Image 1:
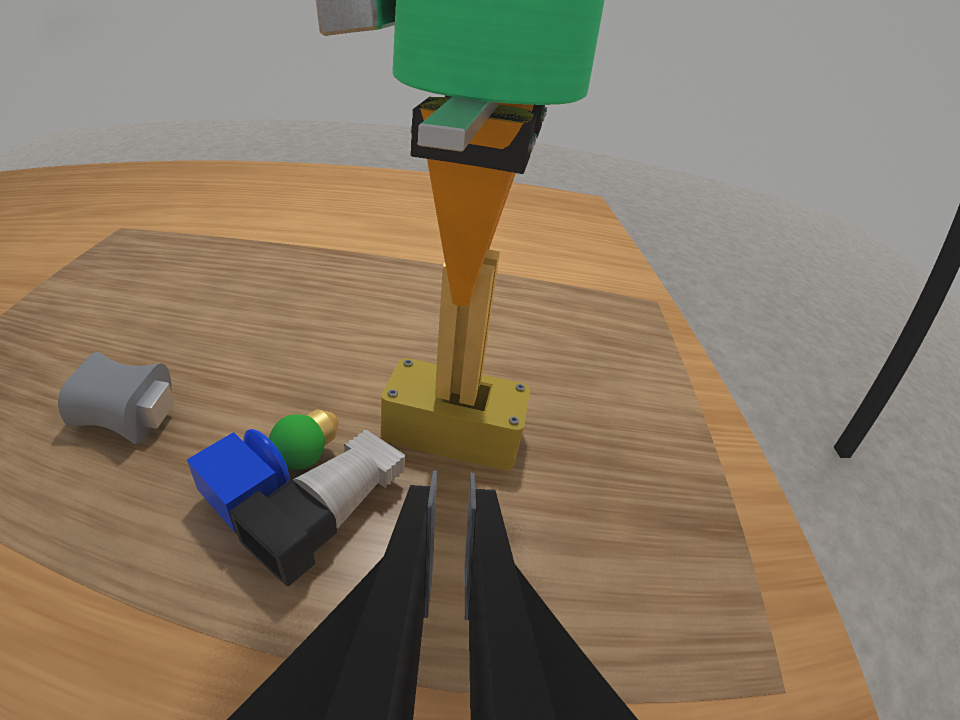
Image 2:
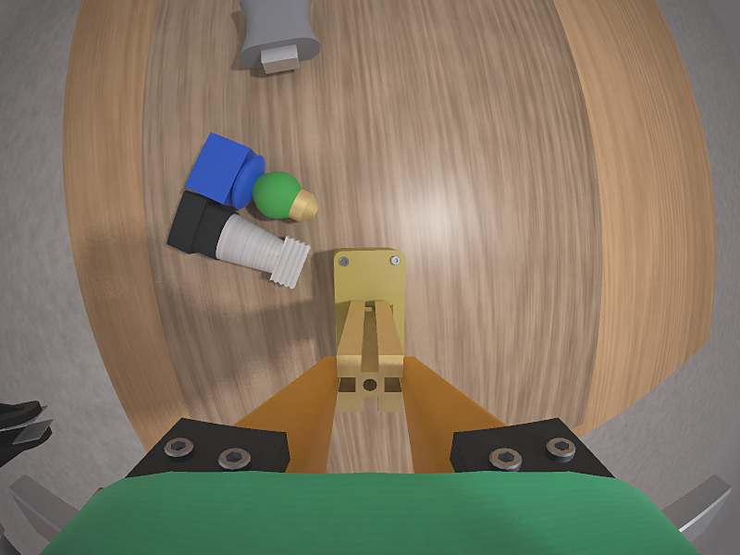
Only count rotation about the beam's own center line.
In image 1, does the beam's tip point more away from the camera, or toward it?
Away
